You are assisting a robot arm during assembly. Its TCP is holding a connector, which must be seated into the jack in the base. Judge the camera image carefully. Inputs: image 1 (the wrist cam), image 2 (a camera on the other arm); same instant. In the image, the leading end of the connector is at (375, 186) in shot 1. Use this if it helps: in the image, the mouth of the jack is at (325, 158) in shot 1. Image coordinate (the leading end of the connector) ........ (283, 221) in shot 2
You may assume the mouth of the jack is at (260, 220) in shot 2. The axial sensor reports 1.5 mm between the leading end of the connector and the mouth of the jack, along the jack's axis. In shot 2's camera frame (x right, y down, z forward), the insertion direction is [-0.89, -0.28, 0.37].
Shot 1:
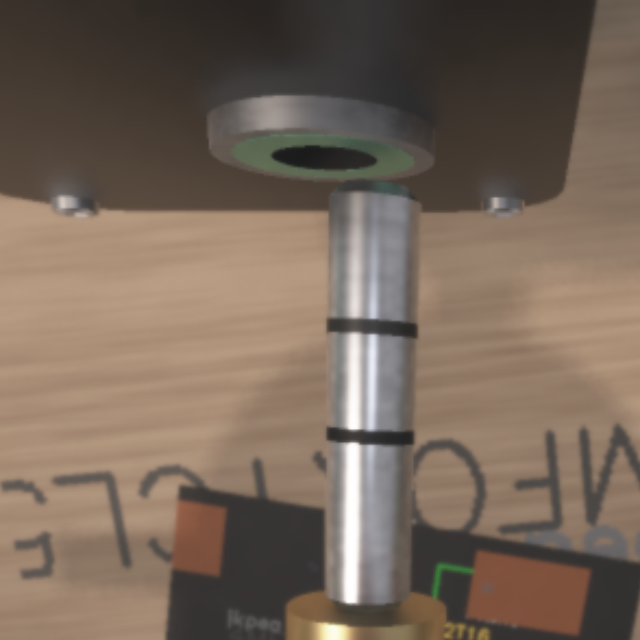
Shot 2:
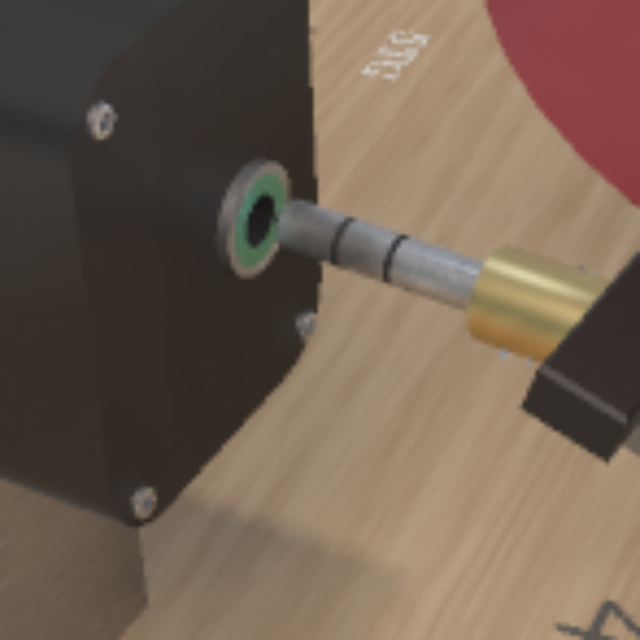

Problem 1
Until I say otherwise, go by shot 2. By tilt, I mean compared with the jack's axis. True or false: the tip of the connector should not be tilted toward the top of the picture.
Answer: True
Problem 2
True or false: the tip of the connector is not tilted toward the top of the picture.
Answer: False
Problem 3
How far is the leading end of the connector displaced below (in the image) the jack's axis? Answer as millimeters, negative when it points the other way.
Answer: -1
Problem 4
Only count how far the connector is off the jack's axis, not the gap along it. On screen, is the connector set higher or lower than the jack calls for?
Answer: higher
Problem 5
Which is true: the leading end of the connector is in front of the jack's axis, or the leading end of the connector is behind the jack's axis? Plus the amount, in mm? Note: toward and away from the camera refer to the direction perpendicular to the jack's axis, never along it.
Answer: 3 mm behind
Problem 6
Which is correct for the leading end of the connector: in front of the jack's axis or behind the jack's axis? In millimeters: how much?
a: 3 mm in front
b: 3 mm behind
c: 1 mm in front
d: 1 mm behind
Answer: b
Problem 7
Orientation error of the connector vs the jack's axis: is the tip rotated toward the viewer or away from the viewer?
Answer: Away
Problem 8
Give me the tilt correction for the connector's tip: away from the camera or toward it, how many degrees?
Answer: Toward the camera, 3°
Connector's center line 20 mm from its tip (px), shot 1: (370, 475)
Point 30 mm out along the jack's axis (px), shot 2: (478, 284)
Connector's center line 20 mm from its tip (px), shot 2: (421, 268)
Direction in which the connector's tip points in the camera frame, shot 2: [-0.86, -0.31, 0.41]
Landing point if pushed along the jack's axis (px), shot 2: (273, 218)
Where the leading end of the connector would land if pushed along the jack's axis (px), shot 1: (374, 163)
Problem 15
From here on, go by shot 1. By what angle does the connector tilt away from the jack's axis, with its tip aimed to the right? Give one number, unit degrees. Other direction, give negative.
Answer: 3
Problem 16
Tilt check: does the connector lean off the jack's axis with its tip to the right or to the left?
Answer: Right
